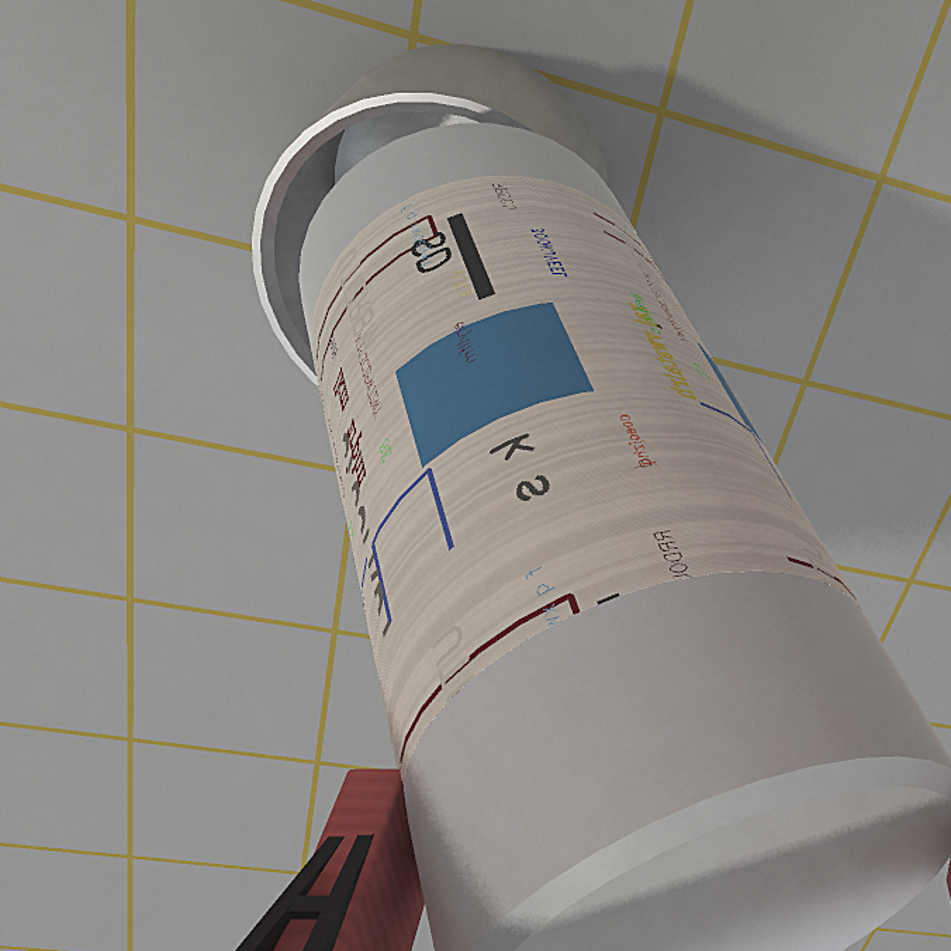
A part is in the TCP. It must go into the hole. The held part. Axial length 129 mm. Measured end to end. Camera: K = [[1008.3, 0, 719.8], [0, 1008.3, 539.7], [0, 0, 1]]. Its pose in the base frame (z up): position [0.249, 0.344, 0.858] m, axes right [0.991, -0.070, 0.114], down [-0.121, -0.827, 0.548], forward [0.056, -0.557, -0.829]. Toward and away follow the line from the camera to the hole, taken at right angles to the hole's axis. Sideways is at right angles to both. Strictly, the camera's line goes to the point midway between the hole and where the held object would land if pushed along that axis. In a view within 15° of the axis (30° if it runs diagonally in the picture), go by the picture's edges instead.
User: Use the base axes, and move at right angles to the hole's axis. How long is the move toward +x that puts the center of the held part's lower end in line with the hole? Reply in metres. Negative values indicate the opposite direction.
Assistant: -0.009

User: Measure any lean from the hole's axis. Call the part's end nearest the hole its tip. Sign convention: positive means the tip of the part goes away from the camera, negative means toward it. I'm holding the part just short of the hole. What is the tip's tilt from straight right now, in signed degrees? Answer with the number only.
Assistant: -8

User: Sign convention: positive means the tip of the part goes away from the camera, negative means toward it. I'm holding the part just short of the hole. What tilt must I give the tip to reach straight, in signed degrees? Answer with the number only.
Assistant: 8

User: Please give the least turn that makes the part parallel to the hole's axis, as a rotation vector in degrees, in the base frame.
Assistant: [-16, -14, 0]

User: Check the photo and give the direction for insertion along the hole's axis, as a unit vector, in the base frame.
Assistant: [0.00, 0.00, -1.00]

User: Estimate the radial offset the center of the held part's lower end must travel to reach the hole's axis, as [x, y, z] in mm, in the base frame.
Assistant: [-8.5, -4.8, 0.0]

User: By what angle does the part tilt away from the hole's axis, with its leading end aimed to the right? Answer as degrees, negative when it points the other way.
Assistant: -20

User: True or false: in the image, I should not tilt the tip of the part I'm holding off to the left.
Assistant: True

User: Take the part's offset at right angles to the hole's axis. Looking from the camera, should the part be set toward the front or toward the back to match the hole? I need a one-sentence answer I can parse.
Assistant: It should be set toward the back.

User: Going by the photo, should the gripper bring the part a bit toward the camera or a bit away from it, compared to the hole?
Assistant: A bit away from the camera, 8 mm.

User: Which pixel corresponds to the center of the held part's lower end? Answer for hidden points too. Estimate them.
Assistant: (472, 276)

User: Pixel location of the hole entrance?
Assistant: (440, 282)

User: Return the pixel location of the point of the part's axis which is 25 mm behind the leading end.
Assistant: (504, 357)

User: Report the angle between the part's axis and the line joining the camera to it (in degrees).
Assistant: 34°

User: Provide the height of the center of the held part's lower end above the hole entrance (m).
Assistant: 0.013 m

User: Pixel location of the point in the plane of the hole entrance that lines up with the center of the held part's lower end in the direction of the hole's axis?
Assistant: (478, 254)
